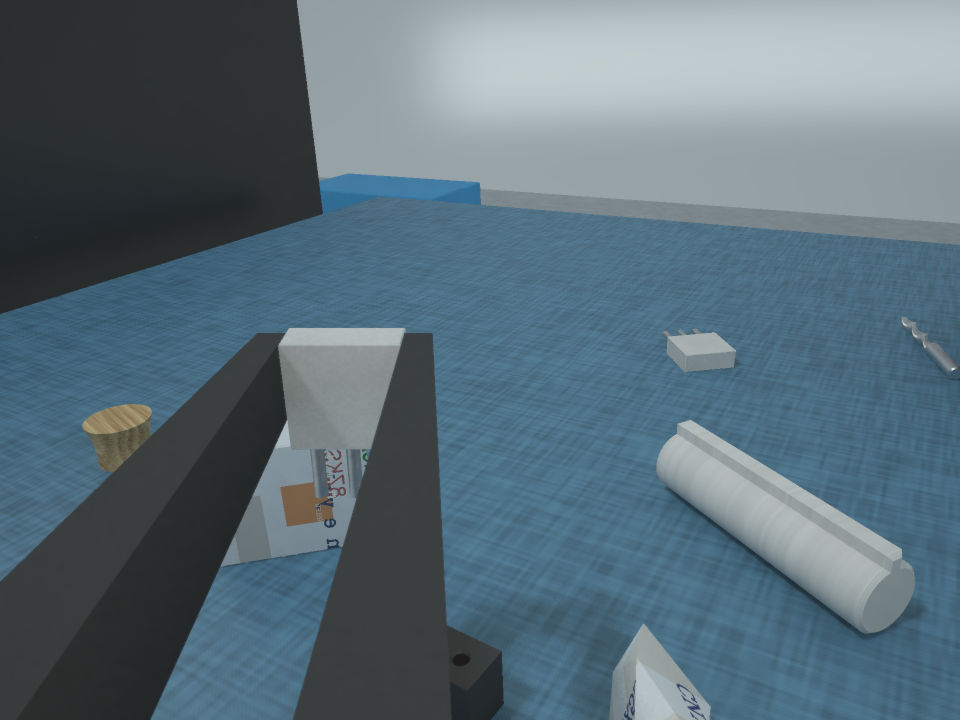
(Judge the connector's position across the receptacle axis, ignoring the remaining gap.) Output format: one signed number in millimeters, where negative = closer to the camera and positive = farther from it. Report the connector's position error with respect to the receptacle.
8

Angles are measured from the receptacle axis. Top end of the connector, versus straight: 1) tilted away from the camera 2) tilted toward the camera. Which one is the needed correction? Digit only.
1

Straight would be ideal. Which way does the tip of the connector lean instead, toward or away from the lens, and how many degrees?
Away from the lens, 2°

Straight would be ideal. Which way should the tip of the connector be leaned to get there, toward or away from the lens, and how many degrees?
Toward the lens, 2°

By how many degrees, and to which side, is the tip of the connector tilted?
2° to the left

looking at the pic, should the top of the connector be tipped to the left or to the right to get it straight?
left

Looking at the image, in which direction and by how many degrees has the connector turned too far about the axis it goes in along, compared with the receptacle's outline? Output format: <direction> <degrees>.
counterclockwise 34

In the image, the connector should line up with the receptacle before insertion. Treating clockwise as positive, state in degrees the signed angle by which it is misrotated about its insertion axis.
-34°

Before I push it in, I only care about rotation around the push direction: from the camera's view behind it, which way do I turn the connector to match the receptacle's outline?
Clockwise

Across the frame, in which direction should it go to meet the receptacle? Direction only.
right

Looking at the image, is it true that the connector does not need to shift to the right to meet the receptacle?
No
